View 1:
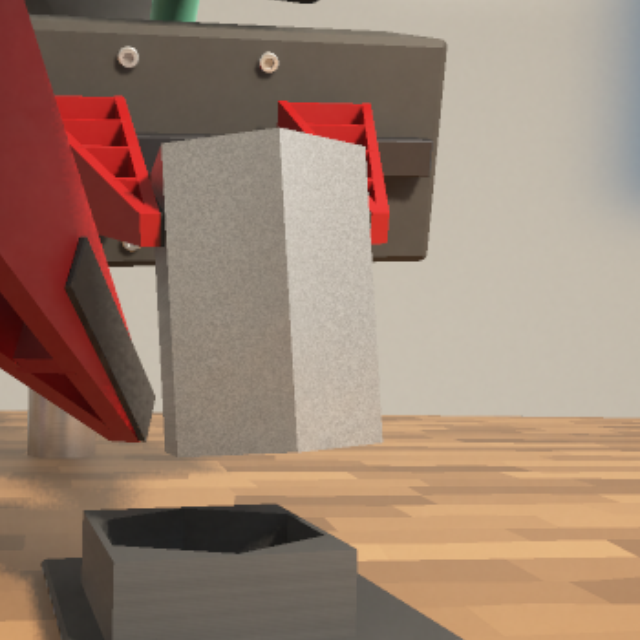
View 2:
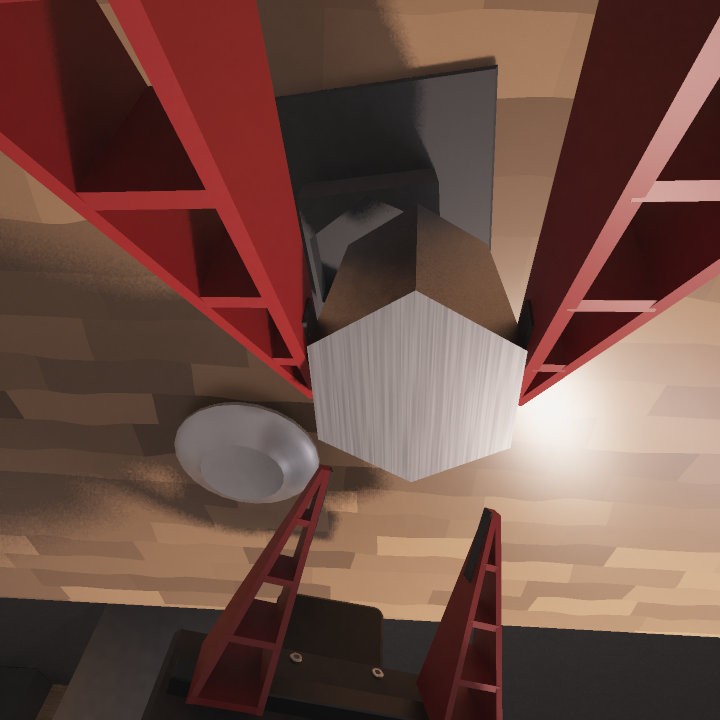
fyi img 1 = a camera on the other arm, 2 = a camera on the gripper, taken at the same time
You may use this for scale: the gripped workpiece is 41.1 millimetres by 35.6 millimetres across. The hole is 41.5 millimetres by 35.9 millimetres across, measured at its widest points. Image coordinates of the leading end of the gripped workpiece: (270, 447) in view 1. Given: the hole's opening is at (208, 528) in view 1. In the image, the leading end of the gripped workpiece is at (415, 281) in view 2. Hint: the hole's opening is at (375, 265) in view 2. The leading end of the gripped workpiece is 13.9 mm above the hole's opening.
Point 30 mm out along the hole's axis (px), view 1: (212, 357)
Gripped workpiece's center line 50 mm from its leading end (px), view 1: (255, 172)
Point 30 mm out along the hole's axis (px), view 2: (373, 319)
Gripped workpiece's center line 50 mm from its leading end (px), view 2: (413, 392)
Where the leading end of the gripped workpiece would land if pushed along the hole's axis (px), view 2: (413, 260)
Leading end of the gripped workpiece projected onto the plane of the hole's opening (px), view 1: (268, 524)
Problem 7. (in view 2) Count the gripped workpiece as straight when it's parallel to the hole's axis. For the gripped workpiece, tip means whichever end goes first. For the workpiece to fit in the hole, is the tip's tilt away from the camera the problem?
Yes
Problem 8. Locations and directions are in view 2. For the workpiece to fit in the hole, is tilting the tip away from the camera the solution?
No
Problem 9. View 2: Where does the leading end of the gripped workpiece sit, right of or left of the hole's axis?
Right
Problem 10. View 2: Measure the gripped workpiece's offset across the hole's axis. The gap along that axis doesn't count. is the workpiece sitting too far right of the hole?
yes
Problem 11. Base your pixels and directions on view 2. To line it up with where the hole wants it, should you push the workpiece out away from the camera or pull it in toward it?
Push out
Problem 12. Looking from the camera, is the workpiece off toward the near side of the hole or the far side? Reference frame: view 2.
Near side
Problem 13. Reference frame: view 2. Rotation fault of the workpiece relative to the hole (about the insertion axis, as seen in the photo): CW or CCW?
CW
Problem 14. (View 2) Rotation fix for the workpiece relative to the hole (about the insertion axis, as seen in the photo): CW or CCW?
CCW
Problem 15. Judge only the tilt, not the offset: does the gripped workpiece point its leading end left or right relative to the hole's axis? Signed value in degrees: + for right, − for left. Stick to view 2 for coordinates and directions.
+4
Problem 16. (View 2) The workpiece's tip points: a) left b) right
b
